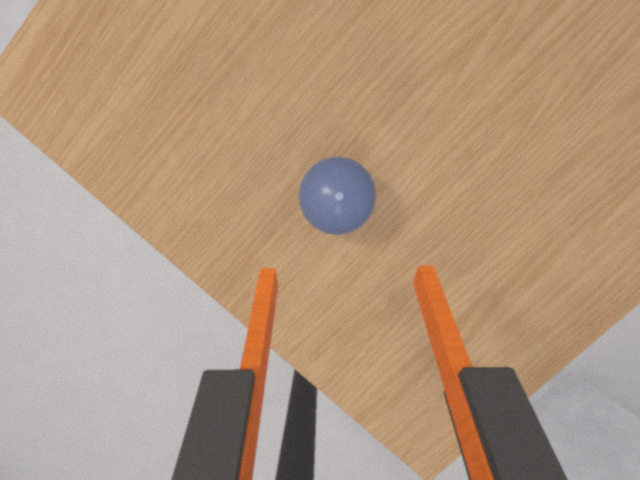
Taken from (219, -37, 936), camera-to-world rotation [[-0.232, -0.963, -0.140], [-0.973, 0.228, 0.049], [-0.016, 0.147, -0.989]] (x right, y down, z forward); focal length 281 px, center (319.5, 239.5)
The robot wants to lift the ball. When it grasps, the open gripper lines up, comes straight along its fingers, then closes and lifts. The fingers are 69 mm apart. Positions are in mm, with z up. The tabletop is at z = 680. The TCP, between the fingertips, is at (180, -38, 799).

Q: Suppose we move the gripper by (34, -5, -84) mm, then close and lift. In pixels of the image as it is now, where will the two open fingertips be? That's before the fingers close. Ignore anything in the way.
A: (289, 204) and (378, 202)

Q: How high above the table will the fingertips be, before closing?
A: 35 mm

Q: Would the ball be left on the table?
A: No
